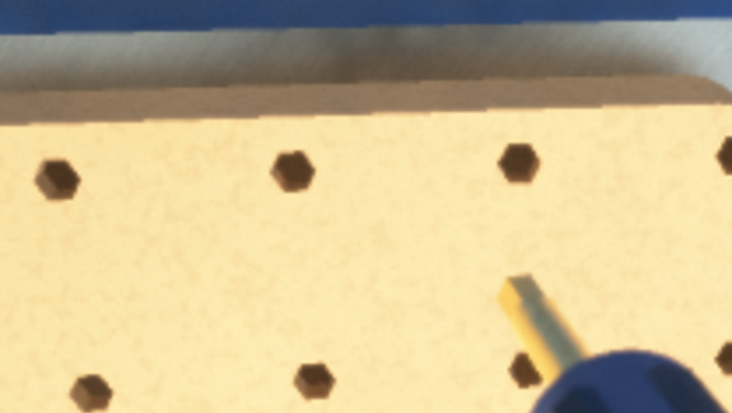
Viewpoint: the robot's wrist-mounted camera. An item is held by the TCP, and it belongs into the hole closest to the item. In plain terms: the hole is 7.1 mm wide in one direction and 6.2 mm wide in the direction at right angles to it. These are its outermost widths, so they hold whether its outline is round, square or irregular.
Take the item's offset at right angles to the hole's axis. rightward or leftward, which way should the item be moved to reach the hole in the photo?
rightward
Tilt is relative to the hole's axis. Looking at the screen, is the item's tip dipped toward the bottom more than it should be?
No
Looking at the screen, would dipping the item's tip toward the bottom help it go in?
Yes
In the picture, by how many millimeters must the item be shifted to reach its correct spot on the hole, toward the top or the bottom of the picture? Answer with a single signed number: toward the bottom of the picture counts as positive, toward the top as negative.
-10.9 mm
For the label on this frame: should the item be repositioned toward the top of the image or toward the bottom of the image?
Top
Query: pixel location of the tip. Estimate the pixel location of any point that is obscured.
[519, 294]
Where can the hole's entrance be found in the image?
[519, 163]
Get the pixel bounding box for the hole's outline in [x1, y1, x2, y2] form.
[498, 143, 540, 183]
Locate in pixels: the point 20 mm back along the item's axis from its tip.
[553, 345]
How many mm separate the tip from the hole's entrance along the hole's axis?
Unclear when looking along the axis: probably 33 to 60 mm. A look from the side would help.
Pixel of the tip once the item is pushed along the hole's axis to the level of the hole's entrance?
[502, 232]
